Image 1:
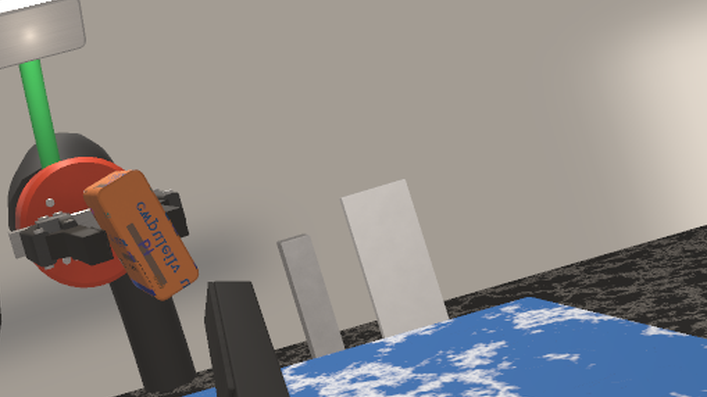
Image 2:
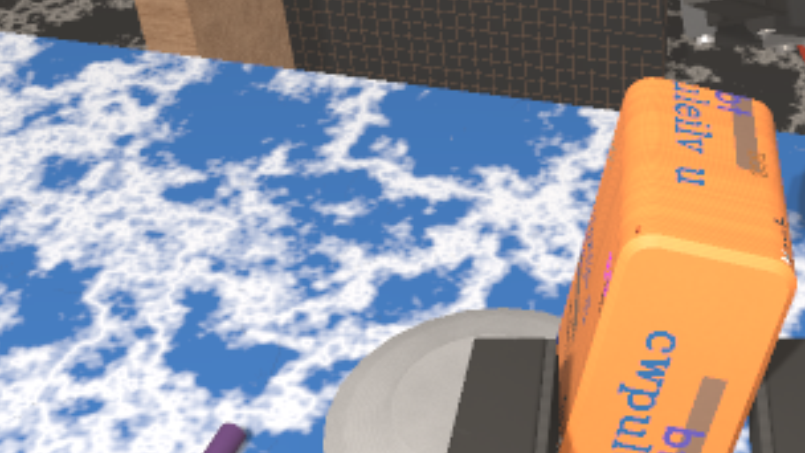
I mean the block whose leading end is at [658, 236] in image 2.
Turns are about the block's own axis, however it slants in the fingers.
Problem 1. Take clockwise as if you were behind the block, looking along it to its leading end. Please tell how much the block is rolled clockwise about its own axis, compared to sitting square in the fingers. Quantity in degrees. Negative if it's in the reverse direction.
14.5
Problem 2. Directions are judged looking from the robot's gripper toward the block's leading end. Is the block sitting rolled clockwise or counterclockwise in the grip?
clockwise
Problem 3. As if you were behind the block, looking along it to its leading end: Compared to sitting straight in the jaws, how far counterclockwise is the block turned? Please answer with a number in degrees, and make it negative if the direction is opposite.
-14.5
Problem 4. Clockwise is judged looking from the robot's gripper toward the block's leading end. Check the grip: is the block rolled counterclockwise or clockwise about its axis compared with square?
clockwise
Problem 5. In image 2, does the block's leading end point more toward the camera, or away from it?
away
